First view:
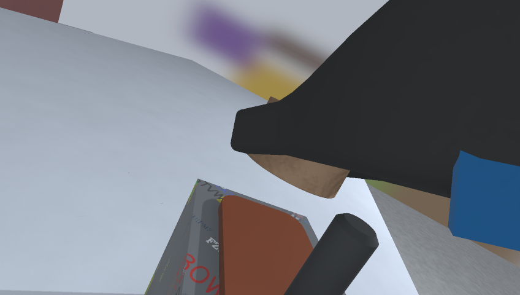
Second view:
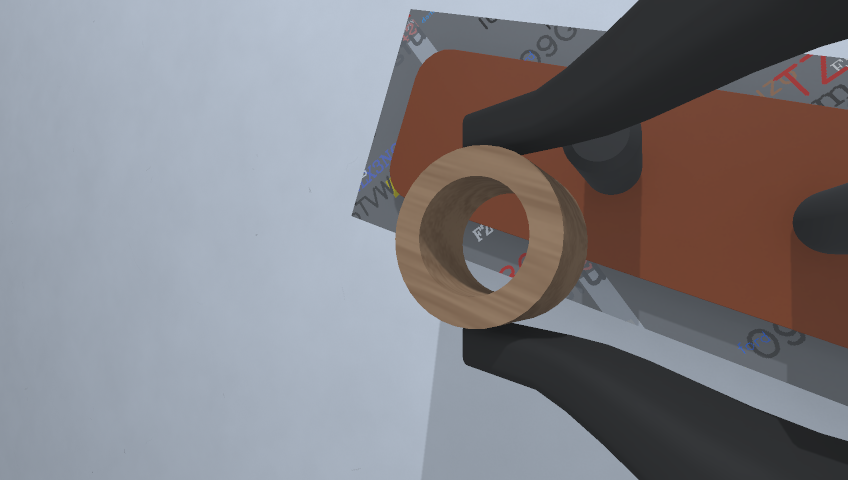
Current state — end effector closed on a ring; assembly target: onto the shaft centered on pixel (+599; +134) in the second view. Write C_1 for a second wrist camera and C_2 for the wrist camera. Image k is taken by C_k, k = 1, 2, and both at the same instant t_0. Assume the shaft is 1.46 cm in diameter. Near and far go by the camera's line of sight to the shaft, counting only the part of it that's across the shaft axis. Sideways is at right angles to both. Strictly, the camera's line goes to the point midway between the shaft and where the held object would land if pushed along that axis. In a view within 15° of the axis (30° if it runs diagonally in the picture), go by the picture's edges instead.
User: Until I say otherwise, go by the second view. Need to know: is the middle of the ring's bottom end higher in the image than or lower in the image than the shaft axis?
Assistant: lower
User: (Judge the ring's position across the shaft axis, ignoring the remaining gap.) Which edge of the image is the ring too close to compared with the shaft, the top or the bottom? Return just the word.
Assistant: bottom
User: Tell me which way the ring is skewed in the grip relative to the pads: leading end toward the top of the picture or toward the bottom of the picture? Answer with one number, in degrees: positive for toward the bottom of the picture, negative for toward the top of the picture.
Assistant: +4.5
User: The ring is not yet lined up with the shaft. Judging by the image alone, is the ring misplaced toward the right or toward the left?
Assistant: Toward the left
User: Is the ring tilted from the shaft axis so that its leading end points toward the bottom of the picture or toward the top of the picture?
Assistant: down
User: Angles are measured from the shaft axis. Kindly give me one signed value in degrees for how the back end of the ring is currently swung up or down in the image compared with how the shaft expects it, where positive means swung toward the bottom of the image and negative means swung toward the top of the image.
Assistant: -3.5°
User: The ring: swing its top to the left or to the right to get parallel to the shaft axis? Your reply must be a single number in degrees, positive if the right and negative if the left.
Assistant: +5.2
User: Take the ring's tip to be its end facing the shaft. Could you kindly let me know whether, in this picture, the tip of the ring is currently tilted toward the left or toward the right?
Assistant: The tip is tilted toward the right.
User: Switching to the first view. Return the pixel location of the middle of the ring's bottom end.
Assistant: [289, 170]
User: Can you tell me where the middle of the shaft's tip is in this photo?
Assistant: [360, 224]
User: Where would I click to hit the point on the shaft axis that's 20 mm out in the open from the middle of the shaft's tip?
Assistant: [398, 169]
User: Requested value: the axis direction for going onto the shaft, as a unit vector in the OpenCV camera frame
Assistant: [-0.44, 0.86, 0.27]
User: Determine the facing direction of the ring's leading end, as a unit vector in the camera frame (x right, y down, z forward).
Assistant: [-0.45, 0.88, 0.16]
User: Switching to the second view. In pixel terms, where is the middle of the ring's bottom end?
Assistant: [508, 243]
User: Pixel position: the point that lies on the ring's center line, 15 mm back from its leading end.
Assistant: [476, 236]
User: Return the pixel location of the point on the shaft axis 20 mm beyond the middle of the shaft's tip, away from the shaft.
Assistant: [587, 103]
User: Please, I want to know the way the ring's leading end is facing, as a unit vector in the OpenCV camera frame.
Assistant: [0.53, 0.08, 0.85]
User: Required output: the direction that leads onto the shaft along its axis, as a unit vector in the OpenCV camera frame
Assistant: [0.45, 0.02, 0.89]
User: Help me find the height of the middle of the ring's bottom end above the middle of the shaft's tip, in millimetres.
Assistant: 4.5 mm
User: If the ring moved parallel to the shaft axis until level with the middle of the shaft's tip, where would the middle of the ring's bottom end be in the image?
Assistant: [513, 243]
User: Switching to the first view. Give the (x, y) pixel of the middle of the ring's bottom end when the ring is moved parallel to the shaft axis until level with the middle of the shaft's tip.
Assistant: [282, 182]
